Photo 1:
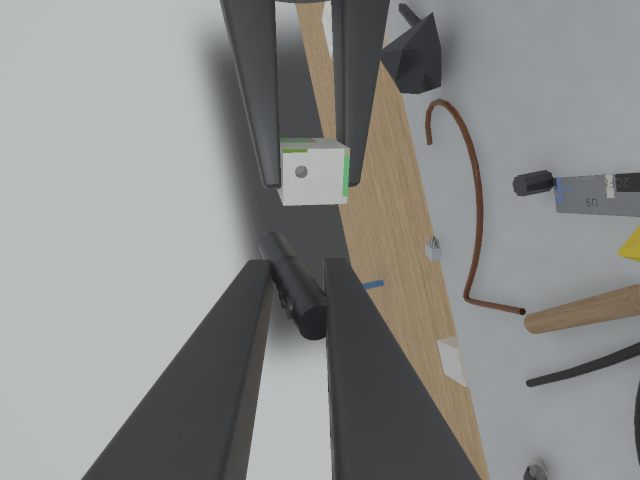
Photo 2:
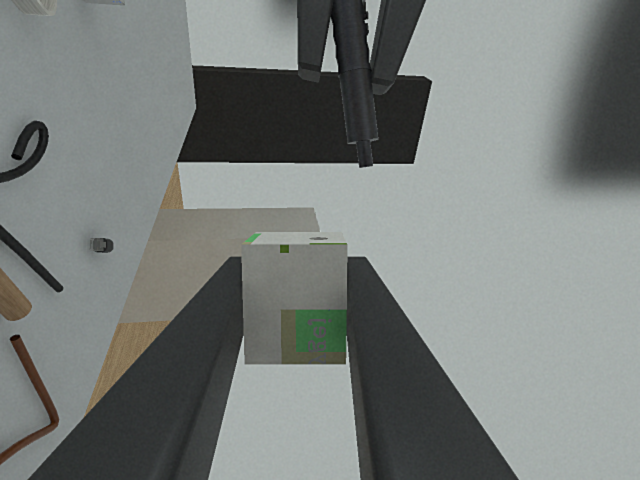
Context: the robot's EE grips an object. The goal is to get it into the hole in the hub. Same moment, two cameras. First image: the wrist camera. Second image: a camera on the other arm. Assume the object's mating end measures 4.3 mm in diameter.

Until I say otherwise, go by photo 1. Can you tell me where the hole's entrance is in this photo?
[301, 171]
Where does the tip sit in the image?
[267, 236]
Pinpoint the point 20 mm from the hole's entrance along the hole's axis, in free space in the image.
[310, 184]
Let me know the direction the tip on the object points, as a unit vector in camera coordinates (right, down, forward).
[-0.32, -0.36, 0.88]
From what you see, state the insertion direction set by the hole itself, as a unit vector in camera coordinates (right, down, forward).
[-0.19, -0.36, 0.91]
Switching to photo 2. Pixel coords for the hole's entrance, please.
[318, 238]
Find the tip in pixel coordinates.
[366, 167]
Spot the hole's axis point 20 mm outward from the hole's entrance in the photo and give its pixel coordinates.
[318, 160]
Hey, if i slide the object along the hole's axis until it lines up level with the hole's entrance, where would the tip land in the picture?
[365, 229]
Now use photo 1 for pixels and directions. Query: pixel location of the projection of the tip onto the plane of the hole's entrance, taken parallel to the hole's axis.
[264, 218]
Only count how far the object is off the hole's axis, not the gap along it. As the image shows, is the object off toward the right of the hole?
No
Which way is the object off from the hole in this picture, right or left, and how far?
Left, 19.9 mm
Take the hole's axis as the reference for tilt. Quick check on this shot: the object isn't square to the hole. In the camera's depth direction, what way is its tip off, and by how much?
Toward the camera, 4°
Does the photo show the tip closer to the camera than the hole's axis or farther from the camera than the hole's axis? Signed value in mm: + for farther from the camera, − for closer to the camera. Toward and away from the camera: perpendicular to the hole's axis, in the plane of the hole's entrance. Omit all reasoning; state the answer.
11.6
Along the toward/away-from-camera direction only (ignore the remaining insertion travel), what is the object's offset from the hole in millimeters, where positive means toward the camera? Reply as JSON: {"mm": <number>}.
{"mm": -11.6}
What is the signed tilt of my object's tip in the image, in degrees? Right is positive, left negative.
-7°
